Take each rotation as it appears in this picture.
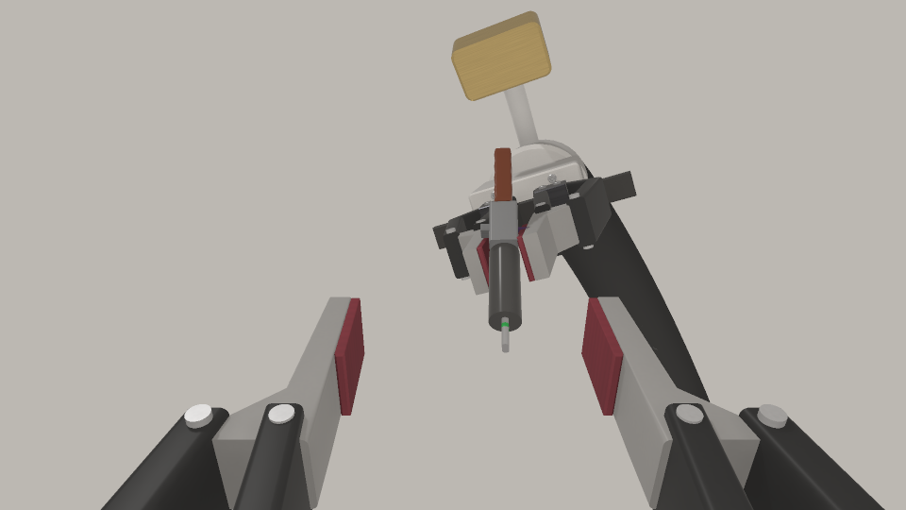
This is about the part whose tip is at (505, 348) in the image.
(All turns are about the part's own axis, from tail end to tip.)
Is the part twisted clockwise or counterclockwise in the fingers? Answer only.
Clockwise
